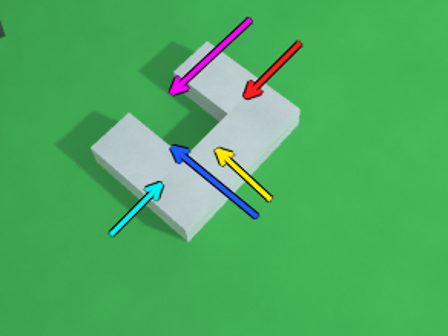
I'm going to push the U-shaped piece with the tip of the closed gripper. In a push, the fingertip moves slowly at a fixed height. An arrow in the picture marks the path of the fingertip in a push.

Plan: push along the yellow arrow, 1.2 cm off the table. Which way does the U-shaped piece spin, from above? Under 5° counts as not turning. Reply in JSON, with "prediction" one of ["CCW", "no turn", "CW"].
{"prediction": "no turn"}
